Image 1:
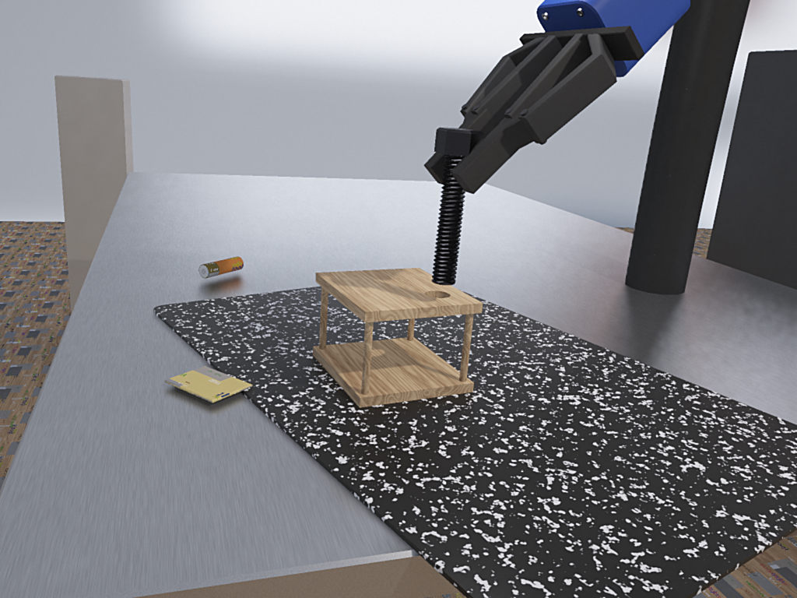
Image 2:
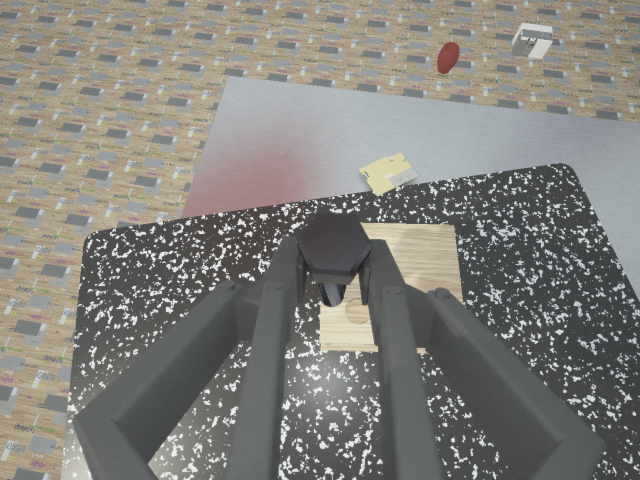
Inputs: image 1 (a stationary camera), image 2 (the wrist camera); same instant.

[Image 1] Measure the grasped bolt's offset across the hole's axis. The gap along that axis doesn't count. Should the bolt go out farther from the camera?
Yes

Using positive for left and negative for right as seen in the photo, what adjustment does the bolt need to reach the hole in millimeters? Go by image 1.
+3 mm
